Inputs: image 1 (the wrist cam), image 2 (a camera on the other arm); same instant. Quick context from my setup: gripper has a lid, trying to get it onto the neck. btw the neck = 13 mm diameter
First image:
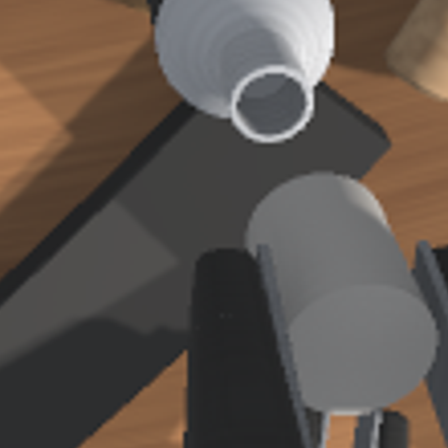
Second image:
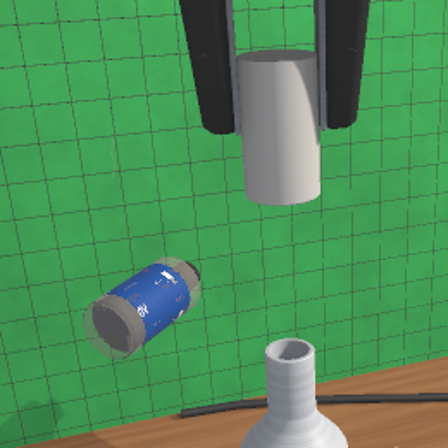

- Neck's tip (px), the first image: [271, 104]
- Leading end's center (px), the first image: [315, 232]
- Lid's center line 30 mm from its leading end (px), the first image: [356, 345]
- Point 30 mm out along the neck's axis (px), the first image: [301, 183]
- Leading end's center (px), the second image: [282, 194]
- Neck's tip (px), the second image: [289, 349]
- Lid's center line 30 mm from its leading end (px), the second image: [277, 61]
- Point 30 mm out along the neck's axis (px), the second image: [284, 241]
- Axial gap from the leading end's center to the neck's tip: 42.6 mm
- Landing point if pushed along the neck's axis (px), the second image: [289, 352]
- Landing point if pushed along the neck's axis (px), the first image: [271, 113]
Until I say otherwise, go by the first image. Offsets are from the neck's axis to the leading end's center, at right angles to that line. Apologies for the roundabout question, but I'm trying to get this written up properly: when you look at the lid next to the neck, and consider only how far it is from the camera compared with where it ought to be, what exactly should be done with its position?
Move it closer to the camera
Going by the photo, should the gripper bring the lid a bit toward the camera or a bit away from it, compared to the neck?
A bit toward the camera, 1.5 mm.
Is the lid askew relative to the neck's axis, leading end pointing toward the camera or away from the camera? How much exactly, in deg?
0°
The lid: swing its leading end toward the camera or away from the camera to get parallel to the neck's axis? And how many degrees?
0°
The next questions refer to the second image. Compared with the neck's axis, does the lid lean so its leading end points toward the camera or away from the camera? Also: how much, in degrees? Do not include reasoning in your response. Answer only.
0°
